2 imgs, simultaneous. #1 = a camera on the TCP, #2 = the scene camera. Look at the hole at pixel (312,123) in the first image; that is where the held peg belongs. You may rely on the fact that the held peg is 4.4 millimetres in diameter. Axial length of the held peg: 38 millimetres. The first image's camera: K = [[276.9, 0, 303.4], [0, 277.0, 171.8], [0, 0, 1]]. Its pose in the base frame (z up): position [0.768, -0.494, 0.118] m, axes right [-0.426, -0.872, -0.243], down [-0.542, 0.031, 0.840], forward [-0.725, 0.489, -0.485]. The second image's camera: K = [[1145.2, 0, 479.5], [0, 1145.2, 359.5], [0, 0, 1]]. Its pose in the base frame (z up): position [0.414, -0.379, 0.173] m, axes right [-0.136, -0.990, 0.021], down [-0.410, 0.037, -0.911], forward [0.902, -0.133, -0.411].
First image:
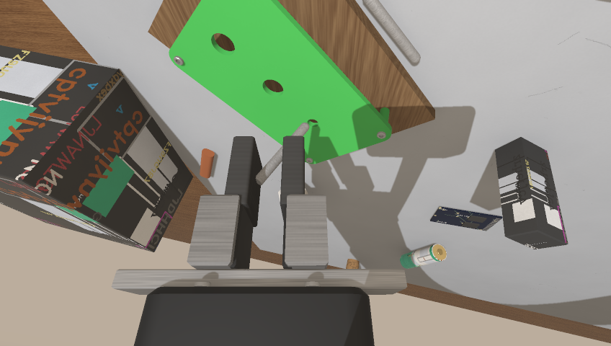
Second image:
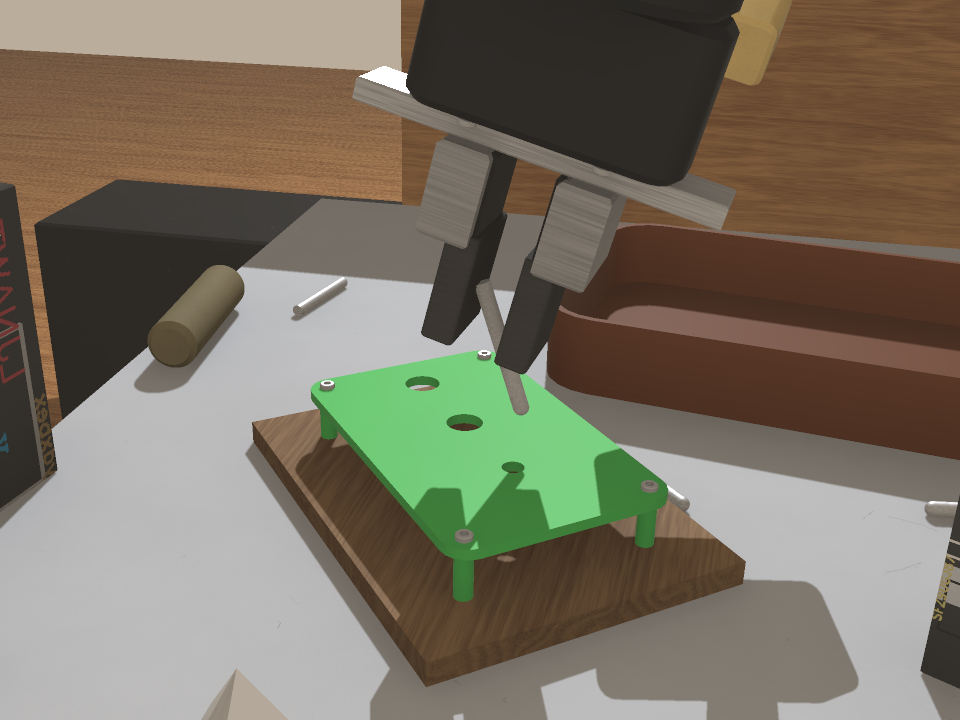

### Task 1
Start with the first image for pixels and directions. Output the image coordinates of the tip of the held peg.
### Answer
[307, 124]
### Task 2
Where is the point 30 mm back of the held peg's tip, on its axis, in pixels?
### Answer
[269, 168]
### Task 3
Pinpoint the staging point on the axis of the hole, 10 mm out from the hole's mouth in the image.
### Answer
[308, 137]
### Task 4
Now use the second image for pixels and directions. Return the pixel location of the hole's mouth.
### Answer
[513, 467]
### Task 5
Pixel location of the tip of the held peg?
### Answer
[523, 414]
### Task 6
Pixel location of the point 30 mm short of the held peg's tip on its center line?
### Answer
[491, 311]
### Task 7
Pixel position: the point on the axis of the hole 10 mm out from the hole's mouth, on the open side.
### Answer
[514, 433]
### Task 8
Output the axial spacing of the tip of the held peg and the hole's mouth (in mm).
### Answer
10.3 mm
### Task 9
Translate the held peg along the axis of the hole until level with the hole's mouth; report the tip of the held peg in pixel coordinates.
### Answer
[521, 448]
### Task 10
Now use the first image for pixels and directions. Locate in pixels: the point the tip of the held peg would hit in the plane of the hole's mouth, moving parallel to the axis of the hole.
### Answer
[312, 108]
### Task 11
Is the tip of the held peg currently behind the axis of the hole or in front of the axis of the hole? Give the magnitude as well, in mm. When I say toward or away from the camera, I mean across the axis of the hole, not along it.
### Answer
In front, 10.6 mm
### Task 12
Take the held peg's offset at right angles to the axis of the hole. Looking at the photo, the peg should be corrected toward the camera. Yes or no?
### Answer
No
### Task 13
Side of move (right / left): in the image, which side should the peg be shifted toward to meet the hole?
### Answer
Right
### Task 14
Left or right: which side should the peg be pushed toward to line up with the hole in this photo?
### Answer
right
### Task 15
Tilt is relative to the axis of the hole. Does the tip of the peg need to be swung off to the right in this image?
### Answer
No.
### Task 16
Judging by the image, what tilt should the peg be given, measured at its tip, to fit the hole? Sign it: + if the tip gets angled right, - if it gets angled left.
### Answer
-19°
